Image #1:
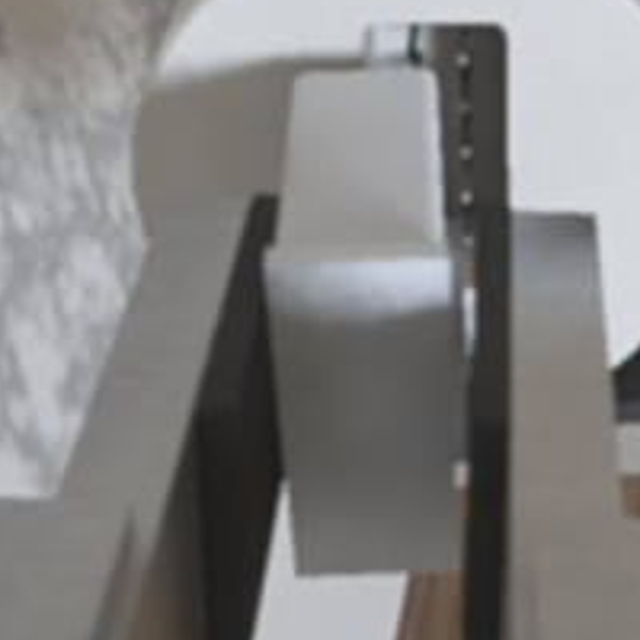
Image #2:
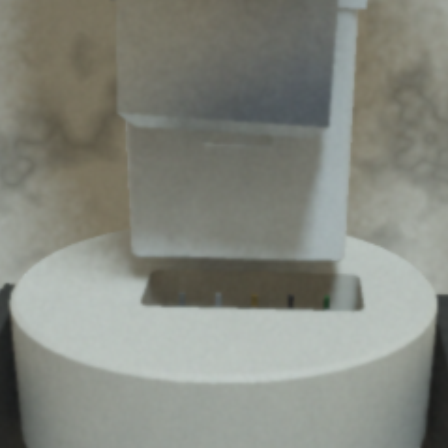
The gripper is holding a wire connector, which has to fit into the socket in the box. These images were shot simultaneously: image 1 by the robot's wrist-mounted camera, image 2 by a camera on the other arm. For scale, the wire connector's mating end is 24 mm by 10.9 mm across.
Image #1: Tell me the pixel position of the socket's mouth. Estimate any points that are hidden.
[439, 162]
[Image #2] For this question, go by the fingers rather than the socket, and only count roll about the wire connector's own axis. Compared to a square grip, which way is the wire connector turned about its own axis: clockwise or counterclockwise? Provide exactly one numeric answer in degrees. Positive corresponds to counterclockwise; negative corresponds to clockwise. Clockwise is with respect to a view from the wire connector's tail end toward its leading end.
2.8
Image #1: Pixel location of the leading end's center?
[372, 205]
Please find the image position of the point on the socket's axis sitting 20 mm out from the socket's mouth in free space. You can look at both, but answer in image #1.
[429, 293]
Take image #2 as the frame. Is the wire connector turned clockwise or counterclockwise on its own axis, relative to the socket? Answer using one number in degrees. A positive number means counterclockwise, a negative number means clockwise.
0.0
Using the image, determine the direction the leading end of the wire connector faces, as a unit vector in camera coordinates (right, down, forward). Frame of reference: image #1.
[-0.04, -0.53, 0.85]
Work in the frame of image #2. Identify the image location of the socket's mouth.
[254, 289]
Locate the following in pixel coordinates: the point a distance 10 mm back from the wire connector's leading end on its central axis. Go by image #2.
[240, 158]
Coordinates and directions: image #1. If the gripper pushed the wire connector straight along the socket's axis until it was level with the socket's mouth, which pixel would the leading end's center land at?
[375, 182]
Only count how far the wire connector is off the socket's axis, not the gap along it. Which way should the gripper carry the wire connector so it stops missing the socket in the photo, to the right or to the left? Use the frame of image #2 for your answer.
It should carry it to the right.
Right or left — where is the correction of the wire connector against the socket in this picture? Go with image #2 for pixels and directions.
Right
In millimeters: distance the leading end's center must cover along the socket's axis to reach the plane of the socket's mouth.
3.9 mm
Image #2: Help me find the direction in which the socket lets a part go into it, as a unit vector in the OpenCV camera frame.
[-0.03, 0.92, 0.40]
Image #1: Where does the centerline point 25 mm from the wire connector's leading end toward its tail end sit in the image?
[368, 385]
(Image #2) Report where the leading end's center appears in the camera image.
[240, 241]
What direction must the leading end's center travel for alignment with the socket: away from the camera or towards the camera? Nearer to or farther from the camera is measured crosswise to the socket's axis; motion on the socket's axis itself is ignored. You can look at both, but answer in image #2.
Towards
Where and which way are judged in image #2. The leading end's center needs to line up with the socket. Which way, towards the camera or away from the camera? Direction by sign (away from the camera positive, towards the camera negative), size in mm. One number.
-5.4
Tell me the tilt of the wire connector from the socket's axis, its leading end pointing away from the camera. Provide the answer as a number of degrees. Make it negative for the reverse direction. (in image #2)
3.4
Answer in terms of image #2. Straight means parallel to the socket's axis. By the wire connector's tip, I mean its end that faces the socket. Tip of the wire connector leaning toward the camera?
No
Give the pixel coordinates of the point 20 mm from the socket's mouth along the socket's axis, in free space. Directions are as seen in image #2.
[256, 113]
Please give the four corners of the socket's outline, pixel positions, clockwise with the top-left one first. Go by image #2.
[152, 269], [359, 274], [365, 311], [138, 306]
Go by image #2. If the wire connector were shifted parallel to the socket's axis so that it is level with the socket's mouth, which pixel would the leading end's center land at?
[240, 272]
